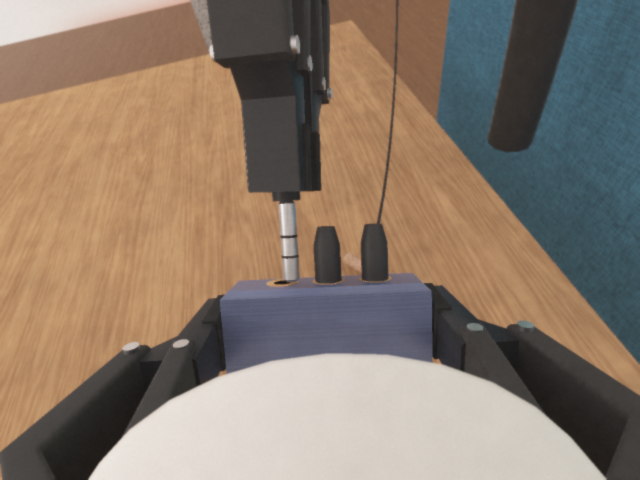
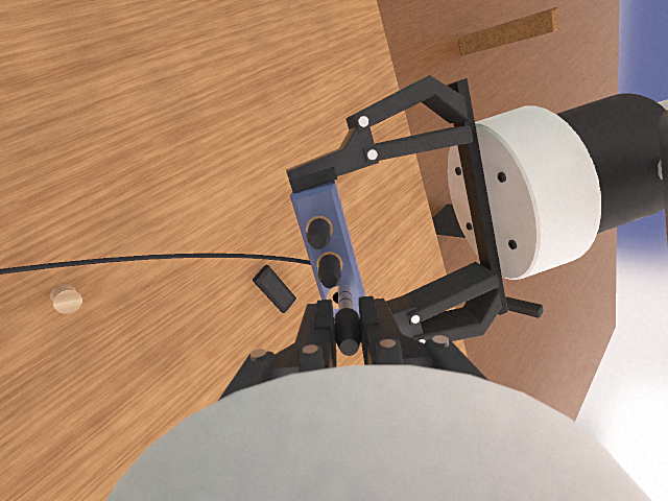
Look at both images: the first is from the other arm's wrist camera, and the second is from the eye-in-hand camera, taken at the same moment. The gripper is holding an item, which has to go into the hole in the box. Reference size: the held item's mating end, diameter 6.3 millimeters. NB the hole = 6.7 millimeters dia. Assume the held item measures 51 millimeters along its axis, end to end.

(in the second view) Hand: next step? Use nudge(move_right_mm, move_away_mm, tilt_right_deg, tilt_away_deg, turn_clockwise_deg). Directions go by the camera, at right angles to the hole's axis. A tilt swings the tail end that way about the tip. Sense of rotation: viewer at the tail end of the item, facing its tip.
nudge(-2.7, 4.8, 0, 0, 0)
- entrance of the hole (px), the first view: (282, 282)
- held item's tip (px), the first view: (291, 280)
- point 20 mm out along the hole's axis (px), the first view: (278, 231)
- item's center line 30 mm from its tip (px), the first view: (286, 200)
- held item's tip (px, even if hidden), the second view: (344, 289)
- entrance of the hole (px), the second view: (339, 297)
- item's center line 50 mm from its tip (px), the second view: (348, 346)
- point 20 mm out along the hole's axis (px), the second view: (340, 316)
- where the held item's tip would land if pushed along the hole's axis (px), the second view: (344, 288)
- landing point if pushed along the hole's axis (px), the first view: (292, 284)
